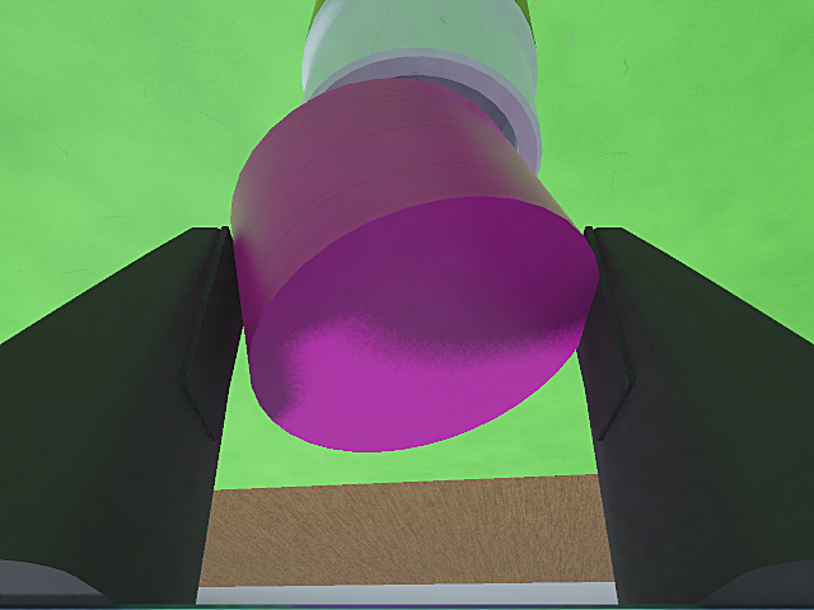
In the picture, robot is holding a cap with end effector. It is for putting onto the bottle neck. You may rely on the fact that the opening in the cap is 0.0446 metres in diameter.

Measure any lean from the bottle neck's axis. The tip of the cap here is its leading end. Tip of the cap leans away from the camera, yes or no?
Yes
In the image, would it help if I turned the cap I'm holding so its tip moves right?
Yes
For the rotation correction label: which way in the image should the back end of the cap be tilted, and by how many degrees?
Left, 17°
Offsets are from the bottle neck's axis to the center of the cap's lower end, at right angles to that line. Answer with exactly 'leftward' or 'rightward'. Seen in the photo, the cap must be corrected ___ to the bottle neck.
rightward
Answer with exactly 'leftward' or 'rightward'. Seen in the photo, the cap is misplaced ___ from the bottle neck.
leftward
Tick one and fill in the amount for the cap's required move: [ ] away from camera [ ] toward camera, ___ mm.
Toward camera, 2.3 mm
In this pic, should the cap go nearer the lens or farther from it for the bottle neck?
Nearer
